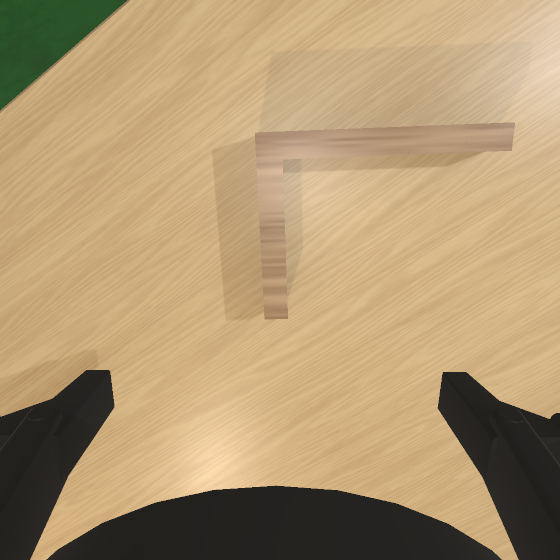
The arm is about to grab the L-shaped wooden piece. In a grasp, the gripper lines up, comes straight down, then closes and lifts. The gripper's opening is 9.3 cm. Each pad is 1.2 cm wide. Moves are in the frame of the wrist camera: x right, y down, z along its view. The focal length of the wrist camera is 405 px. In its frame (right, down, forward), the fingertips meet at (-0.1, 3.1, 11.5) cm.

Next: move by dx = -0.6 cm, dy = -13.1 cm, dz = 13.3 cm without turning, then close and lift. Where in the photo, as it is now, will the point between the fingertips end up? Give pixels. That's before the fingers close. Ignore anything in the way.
(268, 117)

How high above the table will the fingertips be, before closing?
1.7 cm

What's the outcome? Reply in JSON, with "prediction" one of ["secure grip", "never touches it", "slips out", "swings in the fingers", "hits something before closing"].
{"prediction": "never touches it"}

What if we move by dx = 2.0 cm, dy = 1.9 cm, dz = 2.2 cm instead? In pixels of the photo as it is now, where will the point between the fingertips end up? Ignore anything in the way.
(337, 428)

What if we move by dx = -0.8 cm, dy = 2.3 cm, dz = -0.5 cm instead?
(246, 480)

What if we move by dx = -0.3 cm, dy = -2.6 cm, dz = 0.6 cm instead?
(265, 299)

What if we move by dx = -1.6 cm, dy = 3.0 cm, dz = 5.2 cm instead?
(239, 430)

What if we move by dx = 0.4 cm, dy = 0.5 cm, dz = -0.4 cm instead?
(291, 411)

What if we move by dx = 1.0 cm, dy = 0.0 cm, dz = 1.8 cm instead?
(308, 375)

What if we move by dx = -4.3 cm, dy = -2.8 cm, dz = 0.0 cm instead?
(124, 292)
